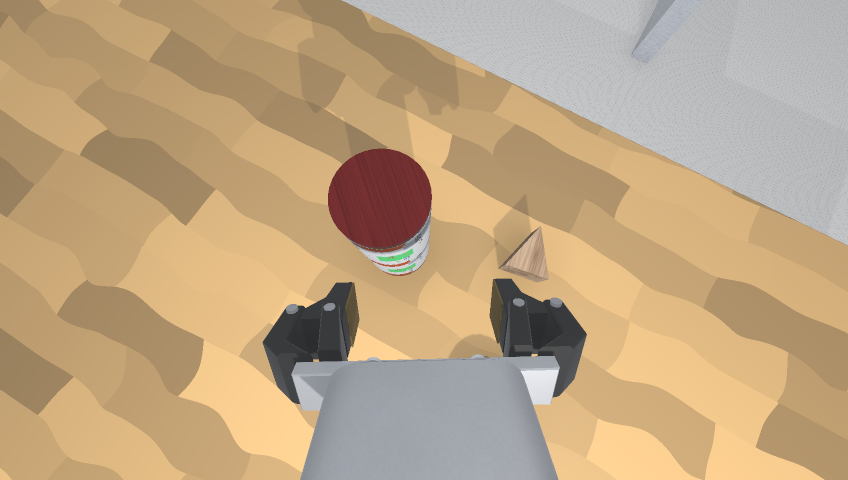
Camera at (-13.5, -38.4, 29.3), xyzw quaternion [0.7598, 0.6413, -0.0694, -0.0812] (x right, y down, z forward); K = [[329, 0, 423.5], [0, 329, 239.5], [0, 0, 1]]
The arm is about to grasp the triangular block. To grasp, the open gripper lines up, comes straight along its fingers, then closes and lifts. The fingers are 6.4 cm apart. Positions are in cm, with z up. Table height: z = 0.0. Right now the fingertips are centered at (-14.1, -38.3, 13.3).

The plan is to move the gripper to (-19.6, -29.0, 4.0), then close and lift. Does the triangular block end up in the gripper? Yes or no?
No

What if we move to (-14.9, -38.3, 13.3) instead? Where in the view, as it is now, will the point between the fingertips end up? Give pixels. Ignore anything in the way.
(421, 282)

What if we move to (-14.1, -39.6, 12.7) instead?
(398, 304)
